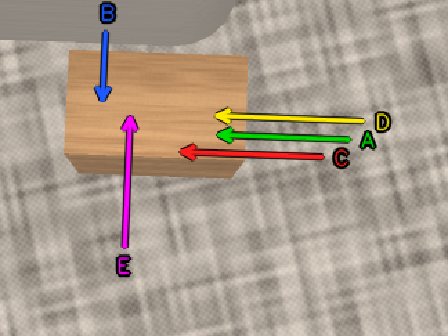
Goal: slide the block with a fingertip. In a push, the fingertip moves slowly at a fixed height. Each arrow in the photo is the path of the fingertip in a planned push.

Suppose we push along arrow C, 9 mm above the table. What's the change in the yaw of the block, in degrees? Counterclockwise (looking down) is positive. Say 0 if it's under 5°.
-17
